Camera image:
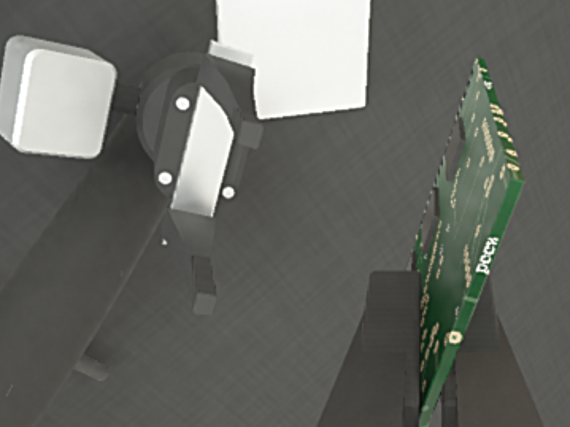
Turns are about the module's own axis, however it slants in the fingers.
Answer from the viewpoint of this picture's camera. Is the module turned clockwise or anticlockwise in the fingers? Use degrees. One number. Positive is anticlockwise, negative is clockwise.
-17
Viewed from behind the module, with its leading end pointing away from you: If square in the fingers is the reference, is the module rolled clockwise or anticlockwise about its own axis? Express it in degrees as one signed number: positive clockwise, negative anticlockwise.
17
